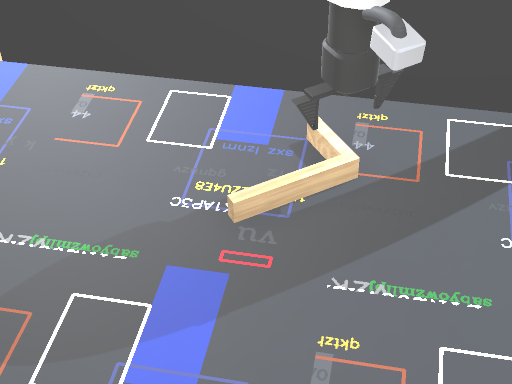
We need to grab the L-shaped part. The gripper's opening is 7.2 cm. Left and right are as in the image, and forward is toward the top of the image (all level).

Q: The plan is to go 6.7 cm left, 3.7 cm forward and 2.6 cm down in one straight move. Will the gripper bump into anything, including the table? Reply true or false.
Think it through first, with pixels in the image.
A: Path of the gripper's tip: (345, 118) to (281, 117)
Height above the table: 7.0 cm to 4.4 cm
Nothing is in the way.
Answer: false
